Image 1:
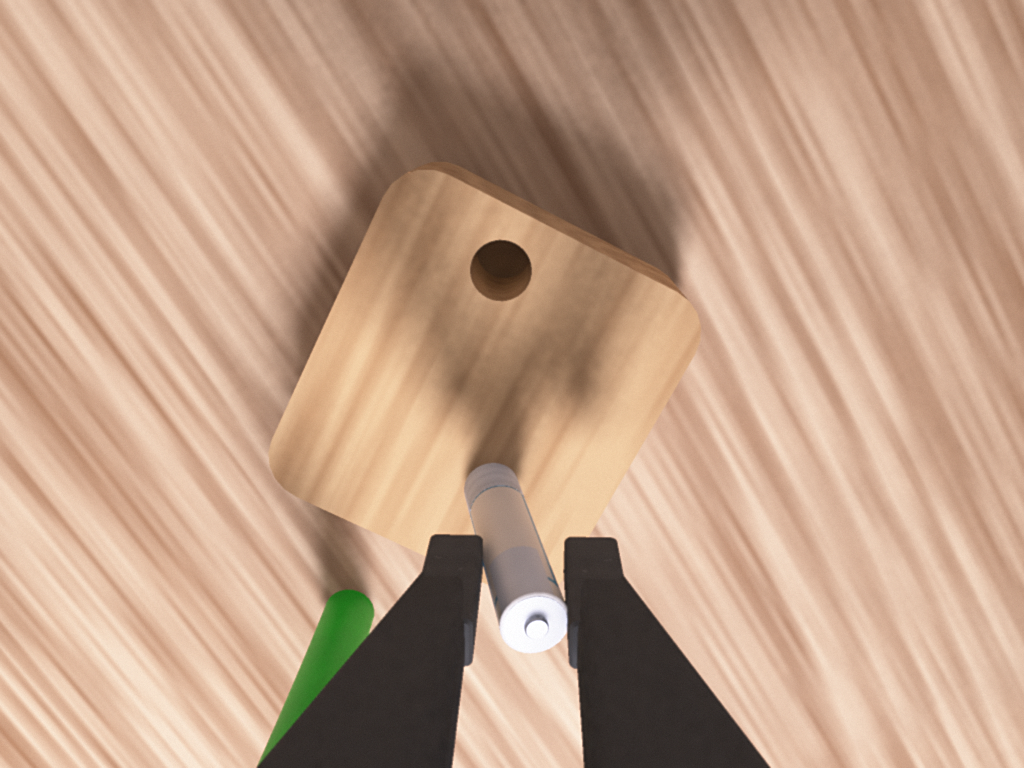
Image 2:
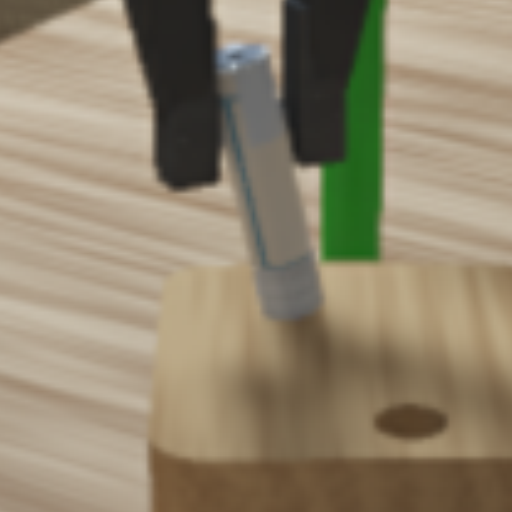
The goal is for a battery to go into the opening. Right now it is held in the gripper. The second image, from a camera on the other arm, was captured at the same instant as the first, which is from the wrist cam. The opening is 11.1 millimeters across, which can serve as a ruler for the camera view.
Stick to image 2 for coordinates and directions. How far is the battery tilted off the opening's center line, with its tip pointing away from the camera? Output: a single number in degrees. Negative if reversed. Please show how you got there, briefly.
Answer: If it were straight, the battery would be seen about 65° from end-on
It's seen about 65° from end-on
Its rear end leans 65 - 65 = 0°
Final answer: 0
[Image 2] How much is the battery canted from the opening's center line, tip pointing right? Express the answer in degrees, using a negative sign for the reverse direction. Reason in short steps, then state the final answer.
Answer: Tip at (293, 306)
30 mm back along its center line: (254, 138)
If it were straight, that would be at (292, 133)
The difference has a component of 38.0 px left
At about 6.39 px/mm, that's 38.0 / 6.39 = 5.9 mm
Its rear end leans asin(5.9 / 30) = 11° that way, so its tip points right
Final answer: 11
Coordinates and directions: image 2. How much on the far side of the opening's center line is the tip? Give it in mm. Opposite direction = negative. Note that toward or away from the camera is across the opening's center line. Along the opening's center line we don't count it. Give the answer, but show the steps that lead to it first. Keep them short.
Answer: Tip at (293, 306), opening at (411, 422)
Gap along the axis ≈ 1.1 mm
Pushed straight in, it lands at (293, 313)
Its miss has a component of 108.1 px farther from the camera
Scale that way ≈ 2.91 px/mm
Offset = 108.1 / 2.91 = 37.1 mm
Final answer: 37.1
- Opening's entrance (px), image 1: (500, 270)
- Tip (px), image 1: (491, 487)
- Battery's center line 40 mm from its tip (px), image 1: (530, 608)
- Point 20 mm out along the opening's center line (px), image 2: (412, 298)
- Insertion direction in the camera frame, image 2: [0.02, 0.92, 0.38]
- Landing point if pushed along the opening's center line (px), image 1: (491, 484)
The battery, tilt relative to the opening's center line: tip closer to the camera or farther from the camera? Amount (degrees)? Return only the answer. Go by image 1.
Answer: Closer, 3°
